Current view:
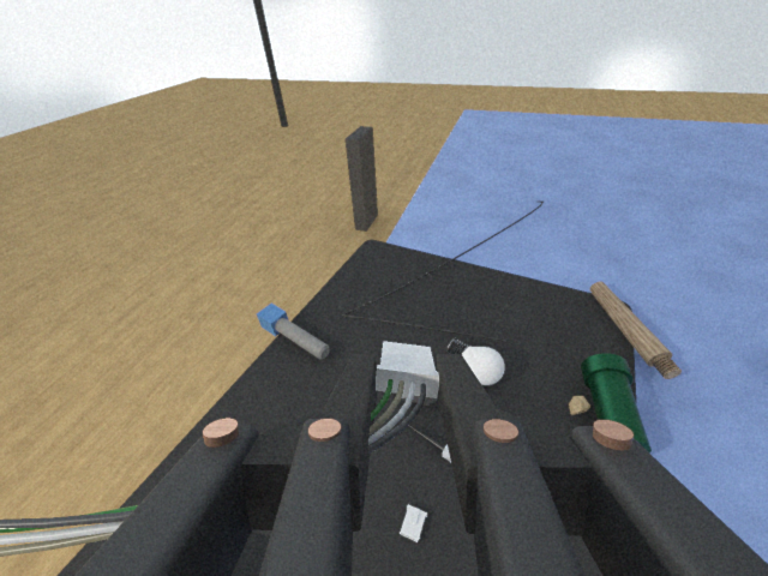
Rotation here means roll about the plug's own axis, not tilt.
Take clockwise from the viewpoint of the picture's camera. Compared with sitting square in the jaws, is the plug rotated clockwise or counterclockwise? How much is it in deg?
Clockwise, 8°
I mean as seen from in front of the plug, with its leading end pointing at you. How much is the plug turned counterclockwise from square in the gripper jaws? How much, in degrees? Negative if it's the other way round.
8
